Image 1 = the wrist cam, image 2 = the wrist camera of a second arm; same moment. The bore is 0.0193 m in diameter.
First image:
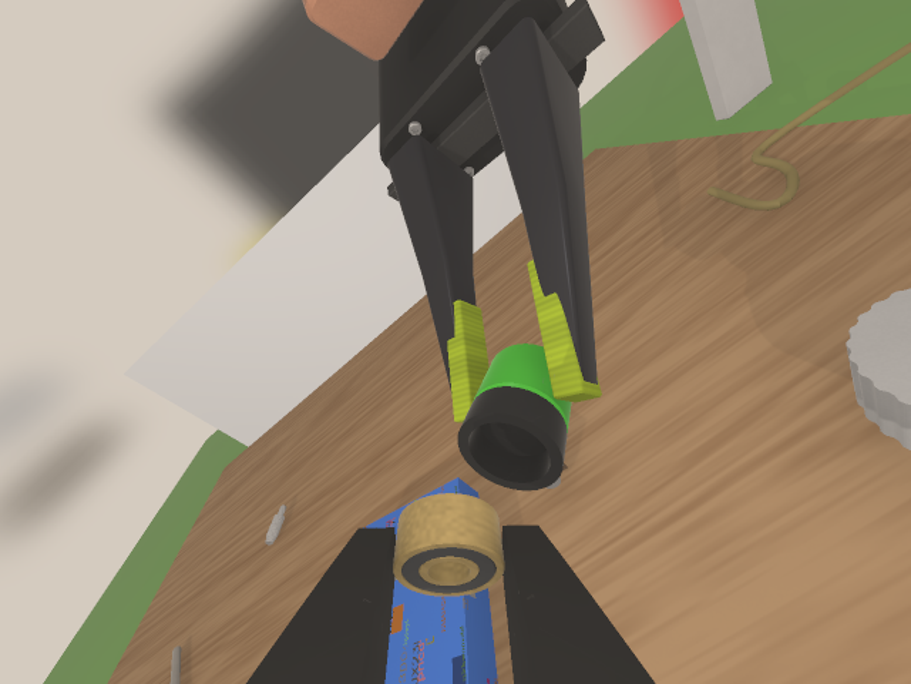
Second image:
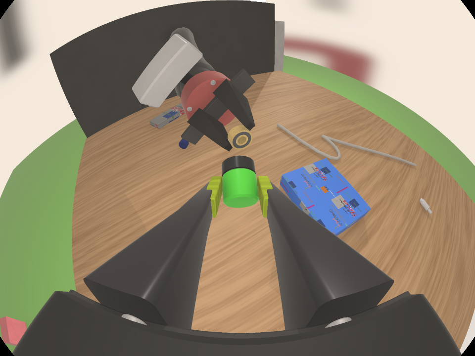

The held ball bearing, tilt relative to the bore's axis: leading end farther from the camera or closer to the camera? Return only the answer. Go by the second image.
closer

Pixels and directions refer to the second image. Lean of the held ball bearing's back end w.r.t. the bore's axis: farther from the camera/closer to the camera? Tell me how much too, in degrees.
farther, 12.4°

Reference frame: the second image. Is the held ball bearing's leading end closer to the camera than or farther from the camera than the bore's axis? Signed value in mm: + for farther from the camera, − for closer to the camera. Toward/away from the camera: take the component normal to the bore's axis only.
-4.3

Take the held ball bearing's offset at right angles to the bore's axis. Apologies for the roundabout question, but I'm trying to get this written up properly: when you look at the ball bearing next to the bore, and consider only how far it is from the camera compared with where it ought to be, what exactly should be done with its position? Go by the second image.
Move it farther from the camera

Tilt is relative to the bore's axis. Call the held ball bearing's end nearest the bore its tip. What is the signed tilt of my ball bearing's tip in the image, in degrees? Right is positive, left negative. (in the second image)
18.1°

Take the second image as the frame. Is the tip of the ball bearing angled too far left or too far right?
Too far right
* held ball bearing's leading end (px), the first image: [448, 523]
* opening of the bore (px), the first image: [507, 454]
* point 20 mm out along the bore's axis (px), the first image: [482, 536]
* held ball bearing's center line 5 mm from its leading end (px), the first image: [448, 551]
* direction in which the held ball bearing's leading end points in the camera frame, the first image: [-0.02, -0.53, 0.85]
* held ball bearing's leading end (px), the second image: [242, 140]
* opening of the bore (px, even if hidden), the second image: [237, 165]
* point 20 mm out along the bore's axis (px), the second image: [236, 144]
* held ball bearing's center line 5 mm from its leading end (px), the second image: [239, 136]
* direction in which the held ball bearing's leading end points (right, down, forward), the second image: [0.36, 0.69, -0.62]
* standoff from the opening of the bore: 20.3 mm
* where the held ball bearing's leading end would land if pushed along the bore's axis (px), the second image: [244, 161]
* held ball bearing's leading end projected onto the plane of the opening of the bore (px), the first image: [480, 443]
